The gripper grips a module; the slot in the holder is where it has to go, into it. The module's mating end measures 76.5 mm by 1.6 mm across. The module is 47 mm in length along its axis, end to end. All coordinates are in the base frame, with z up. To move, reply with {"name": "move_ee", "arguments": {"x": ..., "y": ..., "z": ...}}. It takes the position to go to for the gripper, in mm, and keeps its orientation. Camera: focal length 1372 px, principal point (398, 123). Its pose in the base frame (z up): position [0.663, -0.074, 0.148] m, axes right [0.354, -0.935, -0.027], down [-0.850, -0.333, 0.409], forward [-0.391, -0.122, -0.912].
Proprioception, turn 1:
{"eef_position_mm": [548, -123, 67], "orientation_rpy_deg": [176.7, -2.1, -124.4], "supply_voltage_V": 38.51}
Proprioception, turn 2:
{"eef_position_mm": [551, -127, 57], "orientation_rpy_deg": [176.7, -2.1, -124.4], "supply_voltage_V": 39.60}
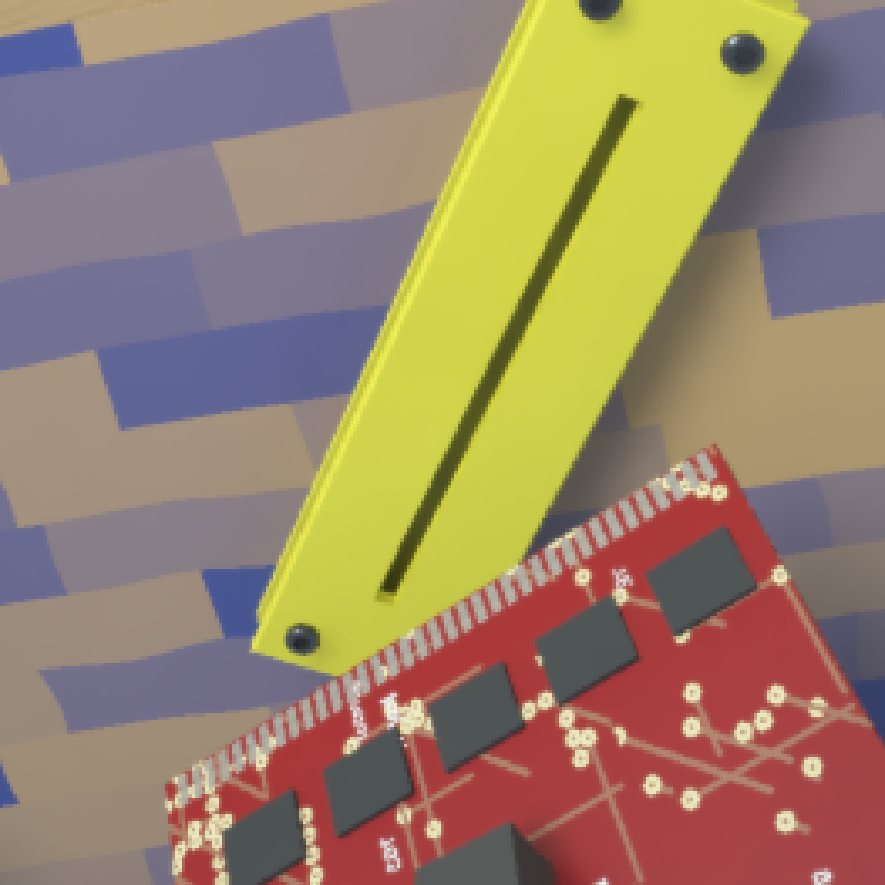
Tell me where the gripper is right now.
[551, -127, 57]

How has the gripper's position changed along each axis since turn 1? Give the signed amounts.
[3, -4, -10]

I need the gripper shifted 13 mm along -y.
{"name": "move_ee", "arguments": {"x": 551, "y": -140, "z": 57}}

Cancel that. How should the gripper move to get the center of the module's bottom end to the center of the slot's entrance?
{"name": "move_ee", "arguments": {"x": 573, "y": -127, "z": 37}}
